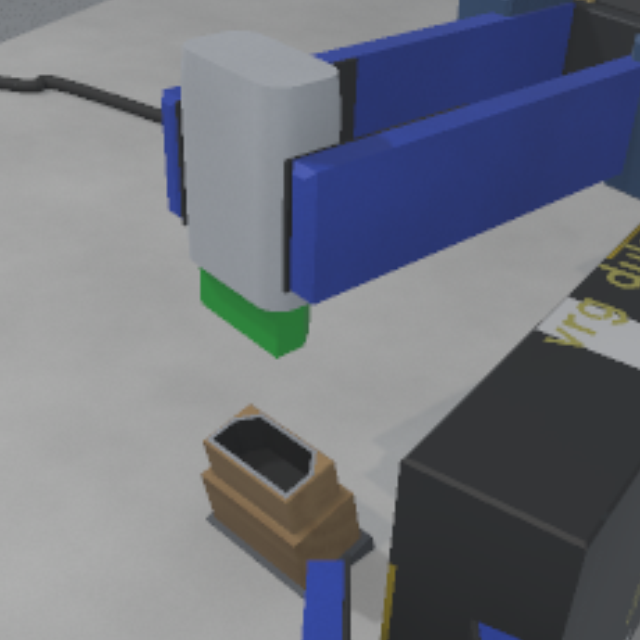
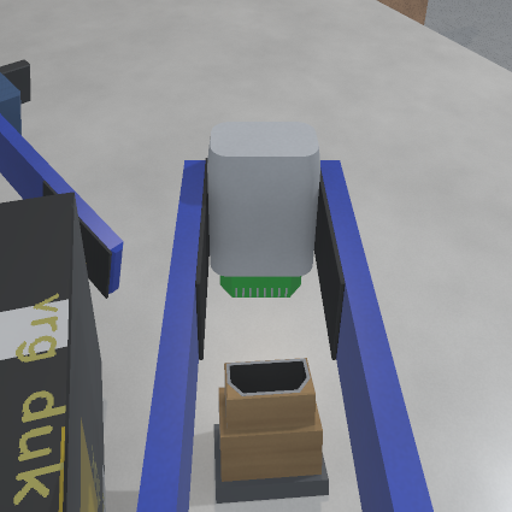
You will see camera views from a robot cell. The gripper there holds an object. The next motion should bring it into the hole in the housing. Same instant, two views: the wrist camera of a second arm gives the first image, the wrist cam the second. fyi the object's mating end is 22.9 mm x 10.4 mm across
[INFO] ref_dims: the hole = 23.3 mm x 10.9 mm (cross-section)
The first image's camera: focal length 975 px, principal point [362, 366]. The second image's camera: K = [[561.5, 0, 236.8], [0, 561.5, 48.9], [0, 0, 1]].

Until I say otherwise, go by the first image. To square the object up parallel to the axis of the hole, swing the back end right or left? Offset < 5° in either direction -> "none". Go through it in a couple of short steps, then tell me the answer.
Tip at [260, 321]
30 mm back along its center line: [259, 172]
If it were straight, that would be at [229, 187]
The difference has a component of 33.2 px right
At about 6.02 px/mm, that's 33.2 / 6.02 = 5.5 mm
Its back end leans asin(5.5 / 30) = 11° that way, so its tip points left
Final answer: left
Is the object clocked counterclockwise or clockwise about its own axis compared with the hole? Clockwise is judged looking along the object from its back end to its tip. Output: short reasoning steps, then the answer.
Across its tip, its midline runs from [237, 331] to [282, 312]
Matched to the hole, that would run from [238, 332] to [280, 311]
So it's rolled about 4° clockwise
Final answer: clockwise
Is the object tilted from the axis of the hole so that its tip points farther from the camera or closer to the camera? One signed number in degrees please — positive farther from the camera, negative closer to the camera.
-7
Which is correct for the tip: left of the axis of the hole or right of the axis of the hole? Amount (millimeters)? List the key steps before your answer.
Tip at [260, 321], hole at [267, 449]
Gap along the axis ≈ 35.8 mm
Pushed straight in, it lands at [288, 446]
Its miss has a component of 21.8 px right
Scale that way ≈ 4.74 px/mm
Offset = 21.8 / 4.74 = 4.6 mm
Final answer: right, 4.6 mm
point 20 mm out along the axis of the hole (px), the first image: [250, 384]
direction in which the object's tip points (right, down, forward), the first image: [-0.06, 0.81, 0.59]
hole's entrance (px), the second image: [268, 377]
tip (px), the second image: [260, 282]
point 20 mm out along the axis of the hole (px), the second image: [268, 320]
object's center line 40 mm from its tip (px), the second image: [263, 169]
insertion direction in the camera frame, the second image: [0.01, 0.97, 0.23]
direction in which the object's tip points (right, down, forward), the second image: [0.00, 0.90, 0.44]
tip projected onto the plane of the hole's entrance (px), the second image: [260, 387]
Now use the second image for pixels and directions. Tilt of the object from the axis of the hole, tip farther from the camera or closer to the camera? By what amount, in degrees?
farther, 12°
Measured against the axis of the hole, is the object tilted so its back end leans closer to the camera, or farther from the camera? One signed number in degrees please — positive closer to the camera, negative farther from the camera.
12
